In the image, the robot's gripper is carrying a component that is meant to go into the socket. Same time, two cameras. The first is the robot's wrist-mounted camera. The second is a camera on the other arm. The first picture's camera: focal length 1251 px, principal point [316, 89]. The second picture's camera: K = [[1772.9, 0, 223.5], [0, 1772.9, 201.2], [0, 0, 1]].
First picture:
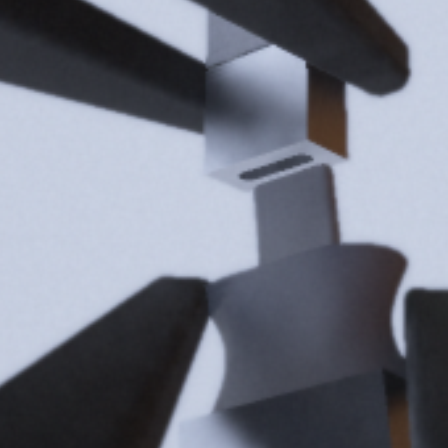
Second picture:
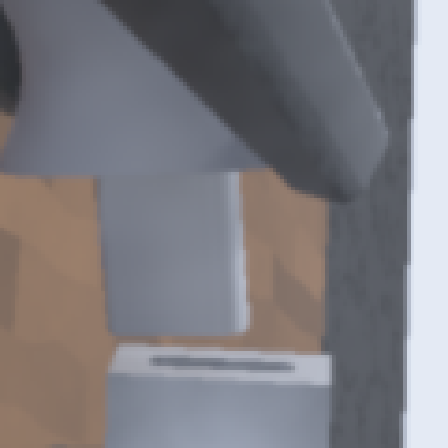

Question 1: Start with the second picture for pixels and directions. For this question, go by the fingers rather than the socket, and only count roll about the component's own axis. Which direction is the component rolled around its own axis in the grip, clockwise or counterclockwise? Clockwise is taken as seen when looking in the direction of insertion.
Counterclockwise
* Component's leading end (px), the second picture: [177, 331]

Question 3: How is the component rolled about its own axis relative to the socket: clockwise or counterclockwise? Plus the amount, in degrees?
8° clockwise
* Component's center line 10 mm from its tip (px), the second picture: [166, 181]
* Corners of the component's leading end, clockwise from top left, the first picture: [251, 187], [324, 162], [334, 169], [261, 193]
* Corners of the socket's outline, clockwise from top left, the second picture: [151, 355], [294, 362], [294, 372], [147, 365]
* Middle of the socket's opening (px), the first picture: [275, 167]
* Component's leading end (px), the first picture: [292, 178]

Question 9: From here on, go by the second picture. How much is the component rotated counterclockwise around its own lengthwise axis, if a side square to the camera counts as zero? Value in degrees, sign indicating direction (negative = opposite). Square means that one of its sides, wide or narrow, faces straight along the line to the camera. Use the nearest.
-14
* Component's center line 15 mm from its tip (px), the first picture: [305, 314]
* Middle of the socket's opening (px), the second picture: [221, 364]
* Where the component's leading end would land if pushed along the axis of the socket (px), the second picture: [176, 364]

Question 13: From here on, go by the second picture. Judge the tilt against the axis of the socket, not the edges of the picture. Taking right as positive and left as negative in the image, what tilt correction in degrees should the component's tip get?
-6°

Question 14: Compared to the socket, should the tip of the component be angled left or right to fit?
Left.
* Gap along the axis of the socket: 2.2 mm
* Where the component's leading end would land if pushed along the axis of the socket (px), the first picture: [292, 158]

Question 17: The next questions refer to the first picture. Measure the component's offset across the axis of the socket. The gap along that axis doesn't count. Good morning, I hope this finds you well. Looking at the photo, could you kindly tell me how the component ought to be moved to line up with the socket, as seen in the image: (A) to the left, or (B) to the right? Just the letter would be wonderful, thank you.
A

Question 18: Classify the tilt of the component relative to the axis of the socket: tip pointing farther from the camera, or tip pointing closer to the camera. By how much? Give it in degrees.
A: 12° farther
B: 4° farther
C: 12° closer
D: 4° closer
B

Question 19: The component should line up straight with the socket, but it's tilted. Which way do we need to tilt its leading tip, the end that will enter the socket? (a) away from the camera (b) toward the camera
b
